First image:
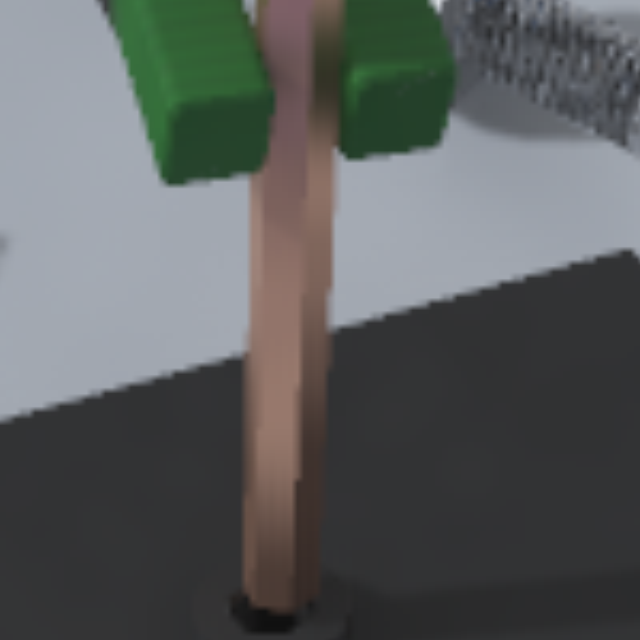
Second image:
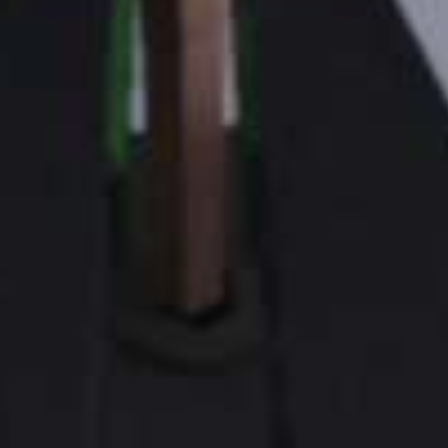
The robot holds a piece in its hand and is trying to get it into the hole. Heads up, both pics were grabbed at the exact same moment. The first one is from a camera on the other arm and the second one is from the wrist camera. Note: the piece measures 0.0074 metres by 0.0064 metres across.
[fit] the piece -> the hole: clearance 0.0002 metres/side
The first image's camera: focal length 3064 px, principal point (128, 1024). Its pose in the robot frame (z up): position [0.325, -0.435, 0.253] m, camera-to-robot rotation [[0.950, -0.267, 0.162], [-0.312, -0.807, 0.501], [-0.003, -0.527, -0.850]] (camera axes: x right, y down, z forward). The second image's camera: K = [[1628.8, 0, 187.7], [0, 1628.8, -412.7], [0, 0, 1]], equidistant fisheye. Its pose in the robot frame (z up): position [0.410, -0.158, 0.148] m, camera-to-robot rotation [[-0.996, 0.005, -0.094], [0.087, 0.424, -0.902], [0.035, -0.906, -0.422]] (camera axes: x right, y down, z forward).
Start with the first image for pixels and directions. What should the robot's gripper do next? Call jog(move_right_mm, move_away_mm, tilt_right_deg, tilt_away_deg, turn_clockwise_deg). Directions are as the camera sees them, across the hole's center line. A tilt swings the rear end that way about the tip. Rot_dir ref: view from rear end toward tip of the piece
jog(-0.9, -0.2, -3, -3, -6)
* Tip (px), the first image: (280, 593)
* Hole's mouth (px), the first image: (271, 605)
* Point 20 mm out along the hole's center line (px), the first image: (265, 437)
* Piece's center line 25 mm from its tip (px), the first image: (287, 369)
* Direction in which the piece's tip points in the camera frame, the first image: [0.01, 0.70, 0.72]
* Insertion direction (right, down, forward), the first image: [0.06, 0.66, 0.75]
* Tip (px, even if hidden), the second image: (186, 284)
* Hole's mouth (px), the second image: (195, 292)
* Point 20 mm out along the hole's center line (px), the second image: (209, 177)
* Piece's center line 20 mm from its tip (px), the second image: (184, 174)
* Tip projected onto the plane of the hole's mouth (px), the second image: (185, 291)
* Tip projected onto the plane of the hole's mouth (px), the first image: (280, 604)
